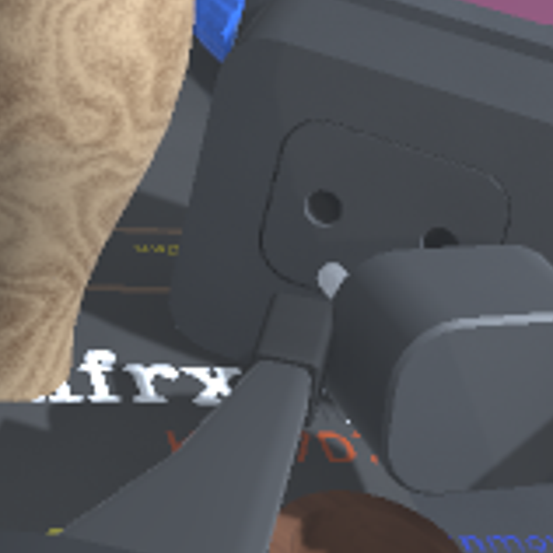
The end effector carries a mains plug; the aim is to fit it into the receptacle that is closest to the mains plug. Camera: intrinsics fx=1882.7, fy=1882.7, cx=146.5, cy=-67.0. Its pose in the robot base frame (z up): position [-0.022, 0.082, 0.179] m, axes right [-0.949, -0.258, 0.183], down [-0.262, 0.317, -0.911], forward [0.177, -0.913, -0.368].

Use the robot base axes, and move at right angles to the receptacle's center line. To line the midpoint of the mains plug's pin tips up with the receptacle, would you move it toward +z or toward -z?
+z

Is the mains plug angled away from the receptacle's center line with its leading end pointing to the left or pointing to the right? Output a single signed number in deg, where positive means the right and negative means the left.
-32

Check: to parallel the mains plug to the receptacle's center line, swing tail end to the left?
Yes

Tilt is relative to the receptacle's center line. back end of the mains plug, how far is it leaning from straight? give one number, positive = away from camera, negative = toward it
-14°

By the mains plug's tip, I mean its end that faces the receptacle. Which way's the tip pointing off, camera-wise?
Away from the camera.

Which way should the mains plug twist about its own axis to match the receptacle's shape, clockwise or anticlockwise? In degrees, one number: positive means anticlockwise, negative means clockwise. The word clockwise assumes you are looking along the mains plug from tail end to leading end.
-6

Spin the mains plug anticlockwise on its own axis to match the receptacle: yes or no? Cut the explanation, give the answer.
No

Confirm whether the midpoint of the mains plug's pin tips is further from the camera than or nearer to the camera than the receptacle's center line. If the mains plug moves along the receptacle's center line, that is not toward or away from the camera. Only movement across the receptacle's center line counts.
Further

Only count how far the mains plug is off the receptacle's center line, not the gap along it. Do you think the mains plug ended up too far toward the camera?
No

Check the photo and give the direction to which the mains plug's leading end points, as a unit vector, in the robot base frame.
[0.51, -0.85, -0.13]
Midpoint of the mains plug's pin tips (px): [387, 271]
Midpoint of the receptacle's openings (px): [381, 227]
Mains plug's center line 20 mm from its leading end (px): [443, 333]
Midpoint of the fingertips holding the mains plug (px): [470, 361]
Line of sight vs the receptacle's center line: 29°
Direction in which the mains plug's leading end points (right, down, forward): [-0.29, -0.28, 0.91]
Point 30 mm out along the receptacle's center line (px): [340, 320]
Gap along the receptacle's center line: 8 mm
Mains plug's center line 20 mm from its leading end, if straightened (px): [360, 336]
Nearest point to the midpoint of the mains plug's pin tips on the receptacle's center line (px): [371, 251]
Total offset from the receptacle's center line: 4 mm
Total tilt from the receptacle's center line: 35°
